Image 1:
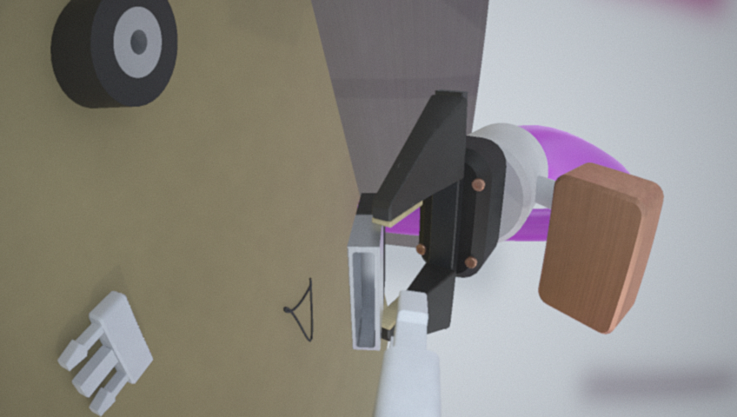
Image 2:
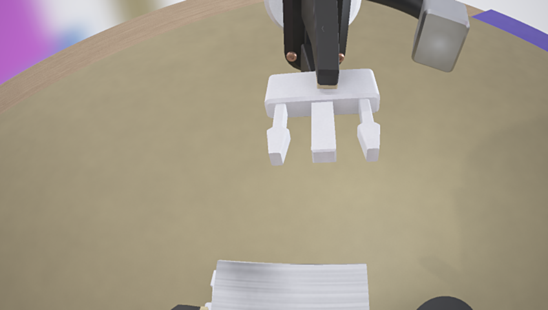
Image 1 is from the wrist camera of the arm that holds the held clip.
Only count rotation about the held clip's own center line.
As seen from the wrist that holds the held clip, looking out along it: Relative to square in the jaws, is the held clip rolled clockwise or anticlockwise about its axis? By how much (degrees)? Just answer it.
7.4° clockwise

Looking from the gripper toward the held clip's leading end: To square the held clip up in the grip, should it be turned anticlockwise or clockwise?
anticlockwise

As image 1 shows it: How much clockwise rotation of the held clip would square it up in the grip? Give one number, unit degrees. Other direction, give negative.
-7.4

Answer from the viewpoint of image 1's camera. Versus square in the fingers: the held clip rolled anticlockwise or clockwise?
clockwise
